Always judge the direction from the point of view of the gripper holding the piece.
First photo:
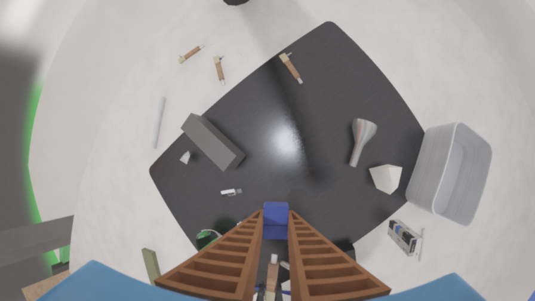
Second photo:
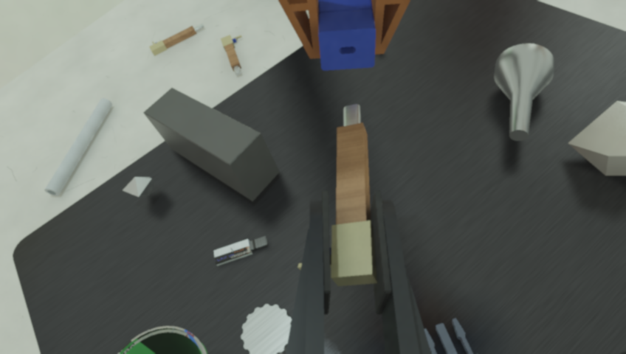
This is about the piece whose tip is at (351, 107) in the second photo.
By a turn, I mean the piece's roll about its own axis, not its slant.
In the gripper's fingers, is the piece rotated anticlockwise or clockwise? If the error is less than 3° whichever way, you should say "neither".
Anticlockwise
